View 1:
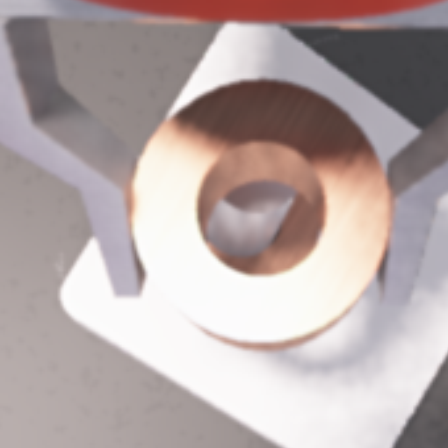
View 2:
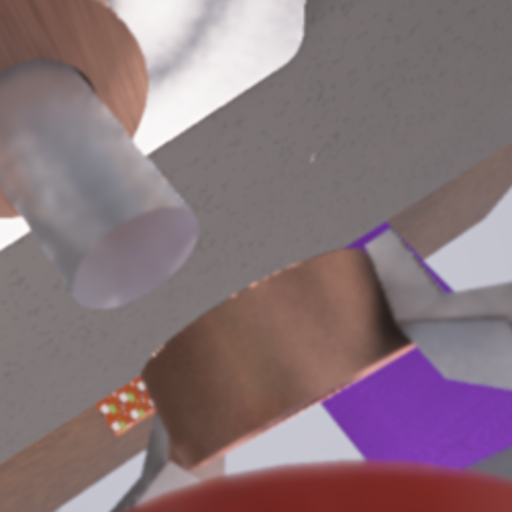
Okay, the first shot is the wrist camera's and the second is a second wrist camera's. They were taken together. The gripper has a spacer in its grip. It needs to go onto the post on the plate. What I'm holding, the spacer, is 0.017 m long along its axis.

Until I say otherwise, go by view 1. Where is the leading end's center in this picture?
(264, 239)
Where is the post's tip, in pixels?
(254, 162)
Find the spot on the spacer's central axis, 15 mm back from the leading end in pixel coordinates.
(261, 214)
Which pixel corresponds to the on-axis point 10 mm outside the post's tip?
(260, 142)
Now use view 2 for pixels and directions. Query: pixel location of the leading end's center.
(255, 321)
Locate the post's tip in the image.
(139, 261)
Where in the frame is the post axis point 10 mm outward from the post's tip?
(176, 310)
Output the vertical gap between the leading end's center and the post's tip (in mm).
13 mm
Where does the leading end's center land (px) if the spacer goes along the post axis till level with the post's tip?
(211, 267)
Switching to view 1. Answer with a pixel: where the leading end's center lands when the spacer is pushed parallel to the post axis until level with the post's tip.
(256, 257)
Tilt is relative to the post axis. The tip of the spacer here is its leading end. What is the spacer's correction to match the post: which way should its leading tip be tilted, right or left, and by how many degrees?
Left, 9 degrees
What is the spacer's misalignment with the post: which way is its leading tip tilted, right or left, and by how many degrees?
Right, 9 degrees
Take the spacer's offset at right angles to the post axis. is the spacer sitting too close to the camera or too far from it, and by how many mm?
too close to the camera, 19 mm
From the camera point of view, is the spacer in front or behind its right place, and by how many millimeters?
In front, 19 mm
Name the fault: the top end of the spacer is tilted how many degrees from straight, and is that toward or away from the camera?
3 degrees toward the camera
